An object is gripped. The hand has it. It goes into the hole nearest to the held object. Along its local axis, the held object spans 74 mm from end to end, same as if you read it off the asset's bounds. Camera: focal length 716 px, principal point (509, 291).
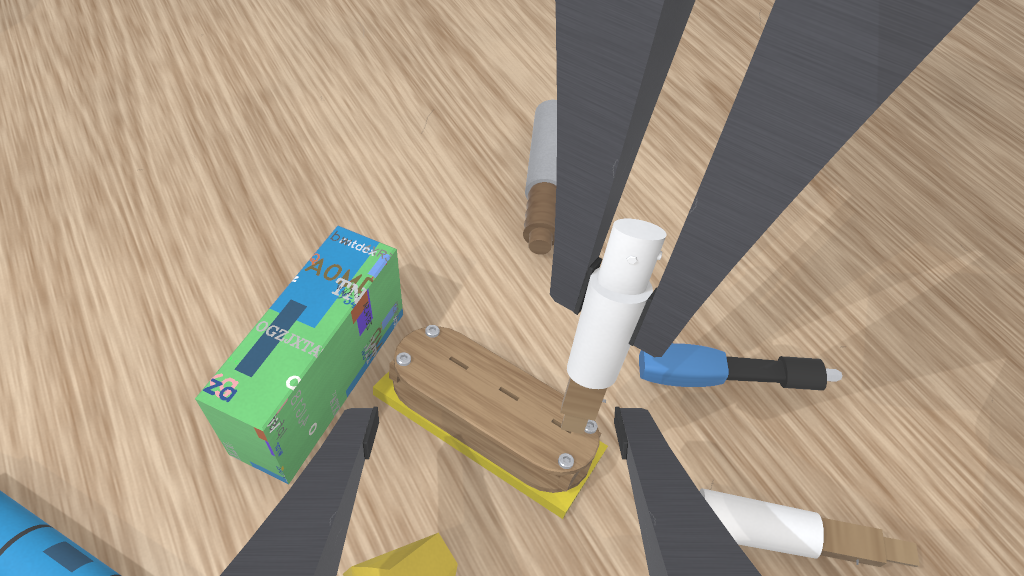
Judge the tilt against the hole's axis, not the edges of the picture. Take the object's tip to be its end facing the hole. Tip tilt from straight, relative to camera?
3° away from the camera.

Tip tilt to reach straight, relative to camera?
3° toward the camera.

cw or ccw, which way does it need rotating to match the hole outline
cw

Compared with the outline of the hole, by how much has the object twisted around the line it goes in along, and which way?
Anticlockwise, 22°.

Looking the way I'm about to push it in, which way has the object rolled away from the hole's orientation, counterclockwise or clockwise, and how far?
Counterclockwise, 22°.

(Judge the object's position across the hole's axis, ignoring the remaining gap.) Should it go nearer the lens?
No

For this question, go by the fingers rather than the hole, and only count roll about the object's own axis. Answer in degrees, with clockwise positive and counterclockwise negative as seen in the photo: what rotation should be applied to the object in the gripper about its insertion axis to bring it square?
+22°

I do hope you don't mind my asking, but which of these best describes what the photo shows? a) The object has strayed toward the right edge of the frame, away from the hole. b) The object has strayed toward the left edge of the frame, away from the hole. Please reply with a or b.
a

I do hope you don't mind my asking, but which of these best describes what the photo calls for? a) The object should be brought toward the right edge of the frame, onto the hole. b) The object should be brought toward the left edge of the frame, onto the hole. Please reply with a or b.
b
